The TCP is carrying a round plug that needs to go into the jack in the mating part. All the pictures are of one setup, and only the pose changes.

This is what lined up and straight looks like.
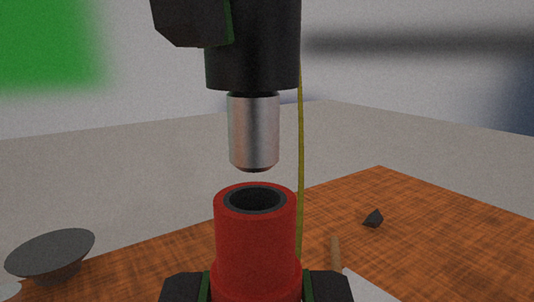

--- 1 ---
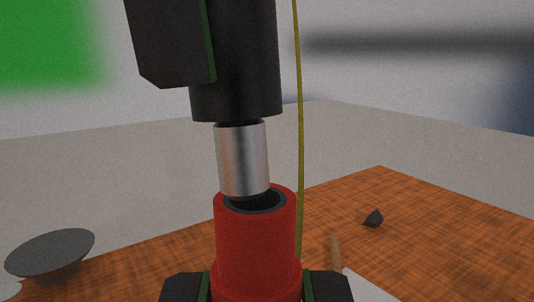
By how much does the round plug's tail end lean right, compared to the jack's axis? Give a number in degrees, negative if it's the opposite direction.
-4
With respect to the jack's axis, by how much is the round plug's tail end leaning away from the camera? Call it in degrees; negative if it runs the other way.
+6
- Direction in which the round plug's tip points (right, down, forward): [0.08, 0.97, 0.22]

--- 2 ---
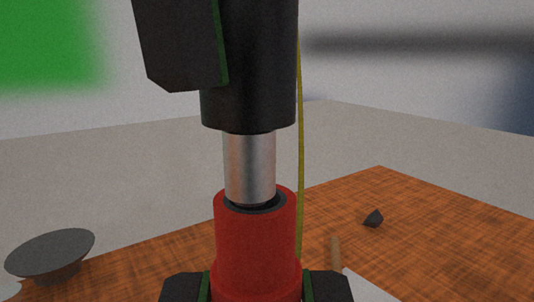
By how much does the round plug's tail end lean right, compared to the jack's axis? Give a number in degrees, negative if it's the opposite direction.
0
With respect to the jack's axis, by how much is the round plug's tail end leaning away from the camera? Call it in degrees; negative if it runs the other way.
0
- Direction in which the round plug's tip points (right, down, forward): [0.00, 0.95, 0.31]

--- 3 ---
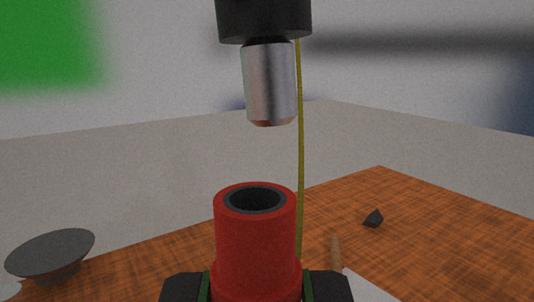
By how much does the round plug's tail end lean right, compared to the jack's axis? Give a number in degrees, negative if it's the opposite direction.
-5
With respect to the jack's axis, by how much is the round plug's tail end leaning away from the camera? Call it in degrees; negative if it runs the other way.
+4
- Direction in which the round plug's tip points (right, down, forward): [0.09, 0.97, 0.24]

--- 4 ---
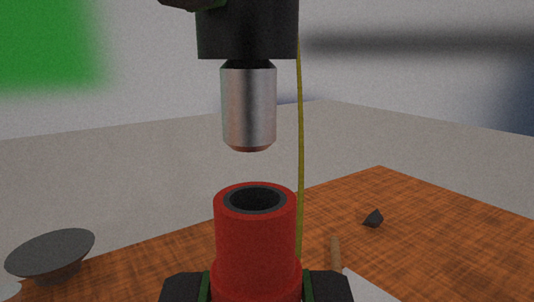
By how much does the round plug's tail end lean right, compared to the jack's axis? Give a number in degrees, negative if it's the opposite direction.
0
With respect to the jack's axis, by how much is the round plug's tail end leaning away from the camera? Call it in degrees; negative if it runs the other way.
+1
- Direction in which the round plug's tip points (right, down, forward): [0.00, 0.95, 0.30]
